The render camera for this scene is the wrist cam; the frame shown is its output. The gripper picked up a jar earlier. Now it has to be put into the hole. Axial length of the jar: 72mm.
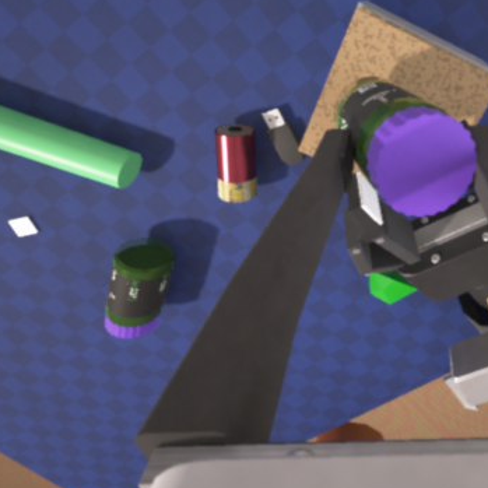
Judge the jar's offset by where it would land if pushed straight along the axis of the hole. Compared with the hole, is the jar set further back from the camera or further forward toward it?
Further forward
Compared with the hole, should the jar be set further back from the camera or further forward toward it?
Further back
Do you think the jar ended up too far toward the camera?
Yes
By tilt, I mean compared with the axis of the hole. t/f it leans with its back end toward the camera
true
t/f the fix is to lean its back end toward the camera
false
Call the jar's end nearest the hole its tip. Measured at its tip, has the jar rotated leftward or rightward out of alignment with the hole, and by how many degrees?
Leftward, 17.5°
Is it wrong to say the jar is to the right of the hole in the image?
No
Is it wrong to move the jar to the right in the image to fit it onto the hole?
Yes
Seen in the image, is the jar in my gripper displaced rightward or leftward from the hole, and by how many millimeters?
Rightward, 1.1 mm
